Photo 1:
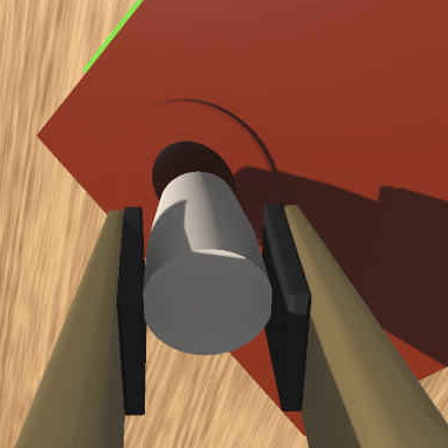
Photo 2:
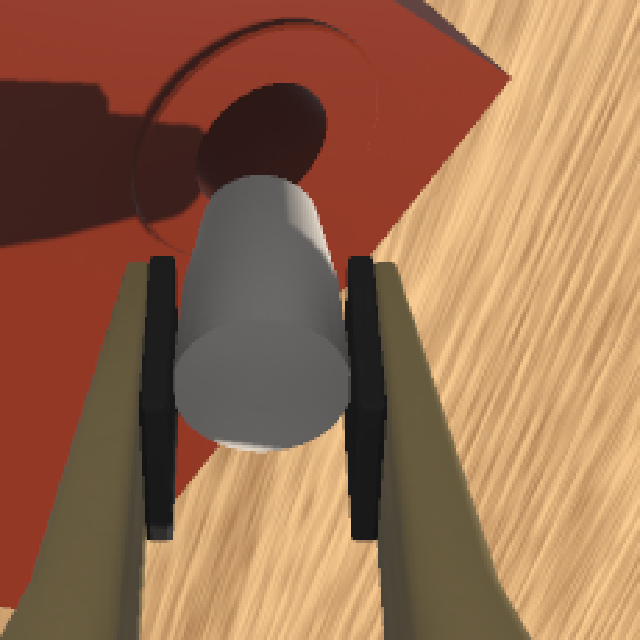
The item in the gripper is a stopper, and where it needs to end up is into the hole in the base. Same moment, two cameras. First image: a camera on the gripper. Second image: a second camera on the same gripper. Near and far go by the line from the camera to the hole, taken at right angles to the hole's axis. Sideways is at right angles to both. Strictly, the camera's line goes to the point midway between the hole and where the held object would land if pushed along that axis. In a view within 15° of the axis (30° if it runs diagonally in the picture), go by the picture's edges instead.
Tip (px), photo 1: [197, 205]
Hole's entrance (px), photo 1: [193, 185]
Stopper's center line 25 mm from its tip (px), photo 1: [207, 302]
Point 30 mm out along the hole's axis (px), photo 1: [98, 267]
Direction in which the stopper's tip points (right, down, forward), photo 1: [-0.01, -0.46, 0.89]
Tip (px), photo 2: [260, 221]
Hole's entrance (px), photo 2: [262, 147]
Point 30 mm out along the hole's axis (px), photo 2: [412, 315]
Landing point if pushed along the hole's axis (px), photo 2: [219, 172]
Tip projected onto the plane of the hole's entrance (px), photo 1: [221, 183]
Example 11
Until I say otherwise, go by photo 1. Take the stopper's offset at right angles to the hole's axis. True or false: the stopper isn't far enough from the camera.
True
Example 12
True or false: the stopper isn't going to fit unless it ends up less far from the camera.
False
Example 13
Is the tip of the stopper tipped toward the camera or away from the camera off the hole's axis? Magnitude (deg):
Away, 17.8 degrees
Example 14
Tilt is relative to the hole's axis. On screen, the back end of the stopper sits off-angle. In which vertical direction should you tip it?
Up
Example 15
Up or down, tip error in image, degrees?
Up 23.0°
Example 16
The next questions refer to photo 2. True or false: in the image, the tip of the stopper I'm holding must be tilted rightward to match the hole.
False
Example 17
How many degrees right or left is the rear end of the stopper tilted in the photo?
22.4° left.
